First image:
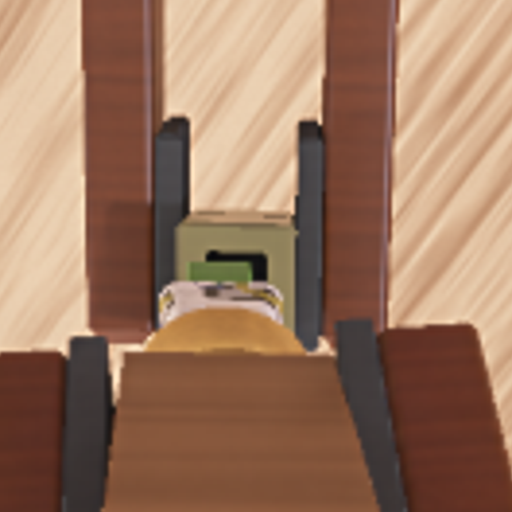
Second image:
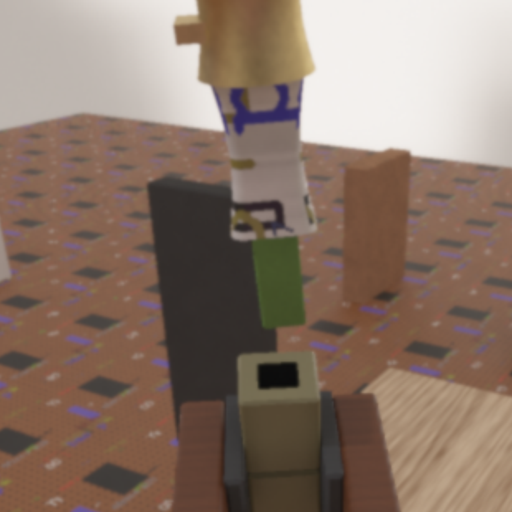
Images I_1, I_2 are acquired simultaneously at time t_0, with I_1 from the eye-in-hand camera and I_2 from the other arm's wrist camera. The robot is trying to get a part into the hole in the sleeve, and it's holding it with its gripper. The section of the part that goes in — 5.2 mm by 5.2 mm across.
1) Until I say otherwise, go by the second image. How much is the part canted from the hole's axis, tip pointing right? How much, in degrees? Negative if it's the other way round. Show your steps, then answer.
Tip at (284, 317)
30 mm back along its center line: (252, 38)
If it were straight, that would be at (270, 48)
The difference has a component of 17.3 px left
At about 10.55 px/mm, that's 17.3 / 10.55 = 1.6 mm
Its rear end leans asin(1.6 / 30) = 3° that way, so its tip points right
Answer: 3

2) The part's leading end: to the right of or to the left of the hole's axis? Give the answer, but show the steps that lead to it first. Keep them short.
Tip at (284, 317), hole at (278, 375)
Gap along the axis ≈ 8.9 mm
Pushed straight in, it lands at (287, 374)
Its miss has a component of 9.0 px right
Scale that way ≈ 7.76 px/mm
Offset = 9.0 / 7.76 = 1.2 mm
Answer: Right

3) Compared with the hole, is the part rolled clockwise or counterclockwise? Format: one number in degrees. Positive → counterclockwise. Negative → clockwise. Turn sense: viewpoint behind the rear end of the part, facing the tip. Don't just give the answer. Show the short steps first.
Across its tip, its midline runs from (262, 319) to (305, 315)
Matched to the hole, that would run from (262, 319) to (305, 315)
So it's rolled about 0°
Answer: 0

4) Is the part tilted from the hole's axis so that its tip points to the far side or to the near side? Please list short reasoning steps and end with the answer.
If it were straight, the part would be seen about 55° from end-on
It's seen about 62° from end-on
Its rear end leans 62 - 55 = 7° to the far side, so its tip points to the near side
Answer: Near side
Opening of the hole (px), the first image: (235, 283)
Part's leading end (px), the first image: (218, 292)
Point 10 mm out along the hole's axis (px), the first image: (232, 293)
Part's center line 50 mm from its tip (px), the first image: (232, 476)
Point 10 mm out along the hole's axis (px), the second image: (274, 310)
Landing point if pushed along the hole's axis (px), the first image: (222, 282)

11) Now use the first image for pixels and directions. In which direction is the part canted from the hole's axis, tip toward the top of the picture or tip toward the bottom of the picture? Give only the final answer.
Up
